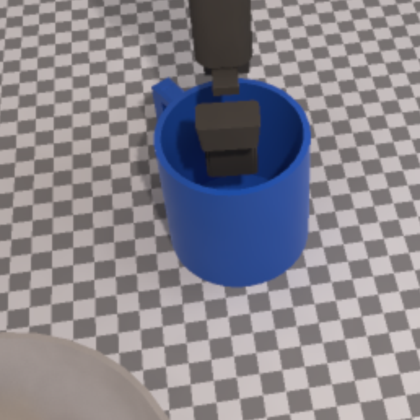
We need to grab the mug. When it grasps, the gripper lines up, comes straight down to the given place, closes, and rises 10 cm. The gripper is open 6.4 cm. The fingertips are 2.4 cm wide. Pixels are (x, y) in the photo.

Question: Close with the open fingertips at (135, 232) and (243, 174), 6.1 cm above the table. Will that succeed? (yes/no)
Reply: yes
